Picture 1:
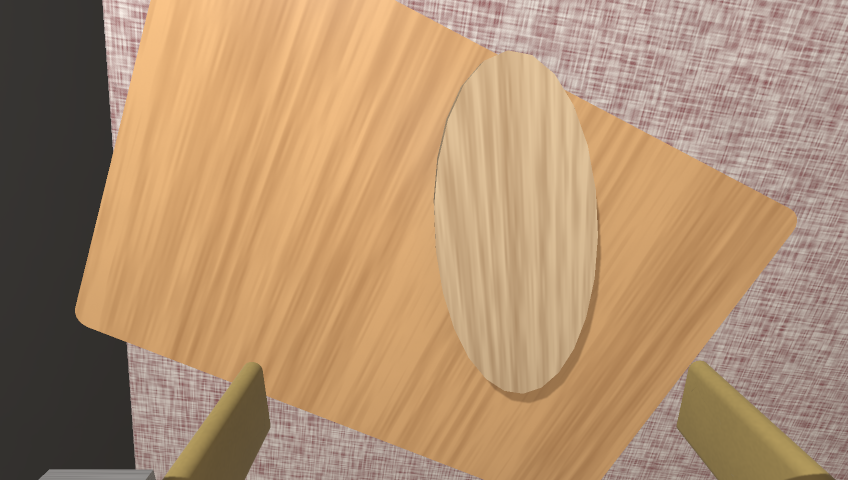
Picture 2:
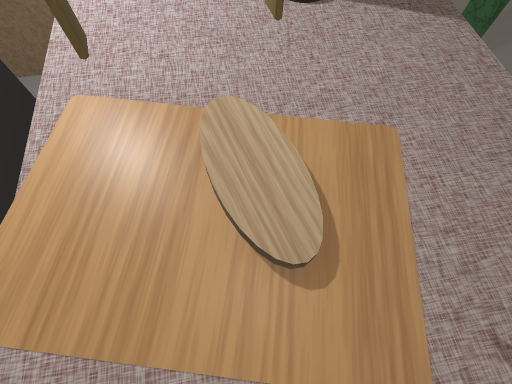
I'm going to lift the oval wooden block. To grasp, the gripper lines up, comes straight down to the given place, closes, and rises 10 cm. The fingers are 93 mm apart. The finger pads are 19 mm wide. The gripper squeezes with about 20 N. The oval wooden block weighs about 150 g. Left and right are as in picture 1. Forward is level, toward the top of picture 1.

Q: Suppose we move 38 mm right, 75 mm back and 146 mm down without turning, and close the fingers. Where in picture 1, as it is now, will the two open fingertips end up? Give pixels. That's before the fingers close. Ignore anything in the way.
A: (429, 343) and (581, 342)

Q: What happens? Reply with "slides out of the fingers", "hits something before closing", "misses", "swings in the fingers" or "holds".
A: slides out of the fingers

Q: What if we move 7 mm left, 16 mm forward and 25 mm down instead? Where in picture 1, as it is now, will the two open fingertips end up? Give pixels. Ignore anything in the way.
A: (269, 285) and (612, 283)

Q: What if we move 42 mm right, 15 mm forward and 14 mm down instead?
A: (451, 309) and (830, 308)

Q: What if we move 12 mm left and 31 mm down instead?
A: (266, 327) and (579, 326)
